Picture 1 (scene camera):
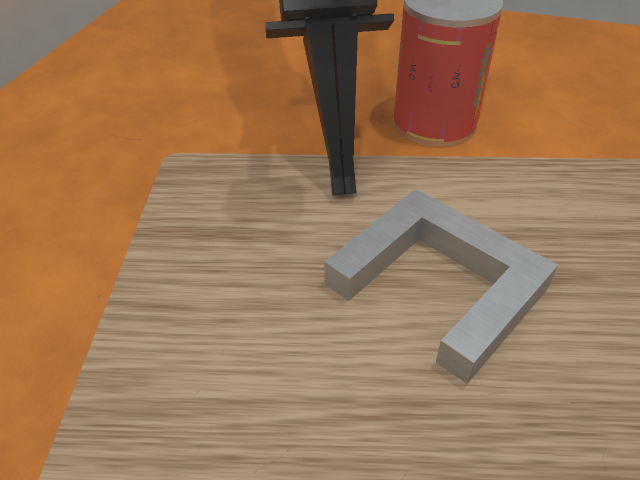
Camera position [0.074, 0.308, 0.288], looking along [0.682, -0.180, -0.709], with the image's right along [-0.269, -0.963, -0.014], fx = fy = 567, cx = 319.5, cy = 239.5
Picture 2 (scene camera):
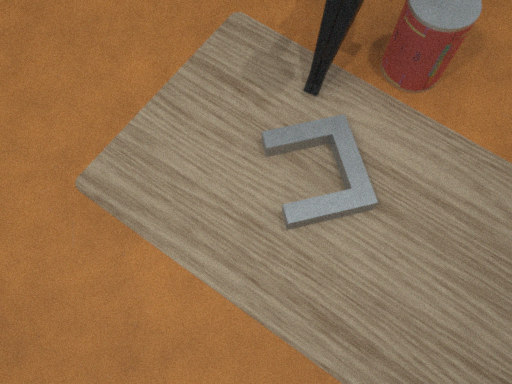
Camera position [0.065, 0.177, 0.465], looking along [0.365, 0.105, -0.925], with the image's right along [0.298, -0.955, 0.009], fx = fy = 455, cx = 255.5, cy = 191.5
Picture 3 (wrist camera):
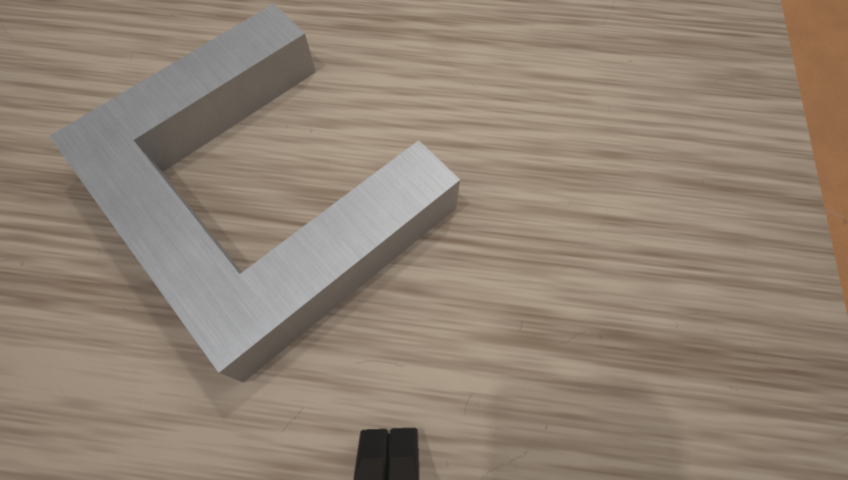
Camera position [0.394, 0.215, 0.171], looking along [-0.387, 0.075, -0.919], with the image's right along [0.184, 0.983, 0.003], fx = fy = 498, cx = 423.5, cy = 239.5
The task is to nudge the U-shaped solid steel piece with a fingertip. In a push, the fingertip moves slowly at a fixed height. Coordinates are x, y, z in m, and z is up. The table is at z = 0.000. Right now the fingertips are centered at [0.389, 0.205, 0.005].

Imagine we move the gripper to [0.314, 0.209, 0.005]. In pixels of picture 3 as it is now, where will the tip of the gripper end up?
[368, 223]

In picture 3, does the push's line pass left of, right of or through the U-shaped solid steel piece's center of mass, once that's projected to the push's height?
Right of it

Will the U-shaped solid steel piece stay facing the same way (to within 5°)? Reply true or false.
false
